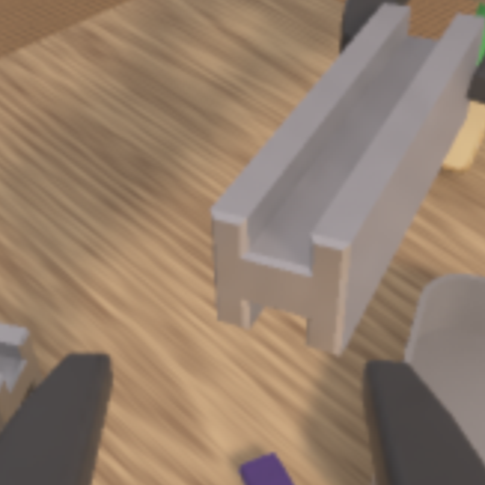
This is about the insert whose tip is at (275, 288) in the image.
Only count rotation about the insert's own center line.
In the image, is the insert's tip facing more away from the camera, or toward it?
Toward
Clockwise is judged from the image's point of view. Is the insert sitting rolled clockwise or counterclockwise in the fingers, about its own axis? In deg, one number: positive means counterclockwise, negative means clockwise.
7.4
